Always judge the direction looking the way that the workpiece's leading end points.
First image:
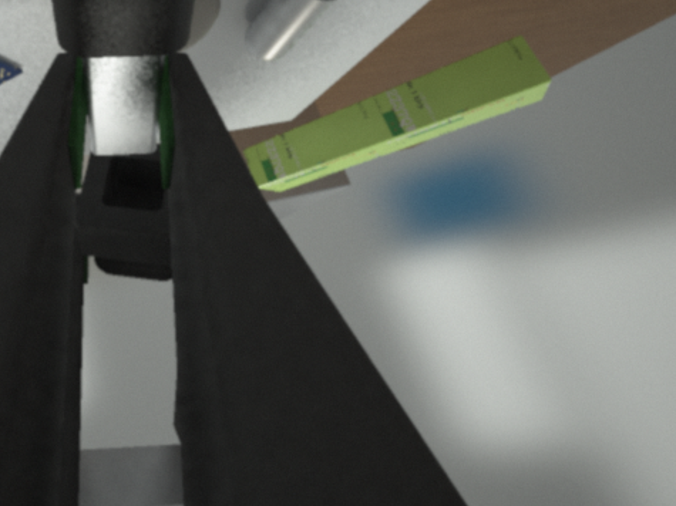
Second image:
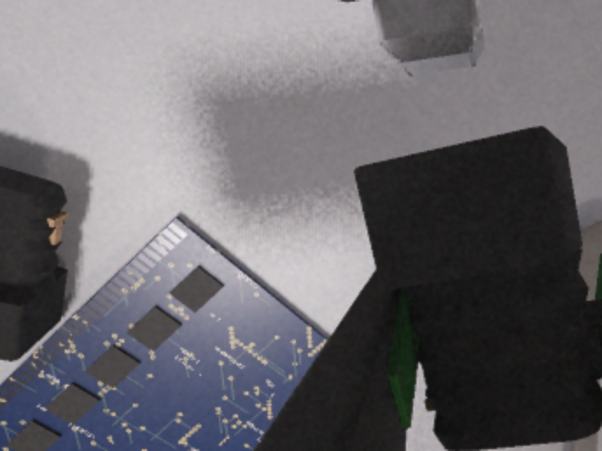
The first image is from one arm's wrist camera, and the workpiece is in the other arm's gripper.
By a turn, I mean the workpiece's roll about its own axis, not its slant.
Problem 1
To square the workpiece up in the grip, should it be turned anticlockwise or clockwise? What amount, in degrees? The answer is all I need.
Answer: clockwise, 12°

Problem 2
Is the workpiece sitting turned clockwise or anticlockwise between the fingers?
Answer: anticlockwise
